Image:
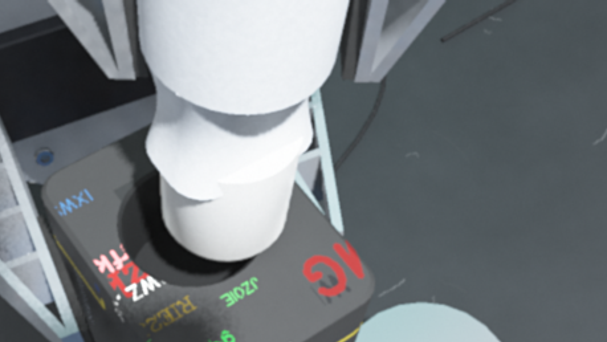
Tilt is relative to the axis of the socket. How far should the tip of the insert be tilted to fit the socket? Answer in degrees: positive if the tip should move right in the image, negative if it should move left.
+2°
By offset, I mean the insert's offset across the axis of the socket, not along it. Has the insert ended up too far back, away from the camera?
Yes
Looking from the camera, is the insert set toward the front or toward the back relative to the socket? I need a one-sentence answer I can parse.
It is set toward the back.
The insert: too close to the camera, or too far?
Too far
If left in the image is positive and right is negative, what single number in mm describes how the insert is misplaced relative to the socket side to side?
-5.4 mm
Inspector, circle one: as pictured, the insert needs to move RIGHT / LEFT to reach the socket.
Left
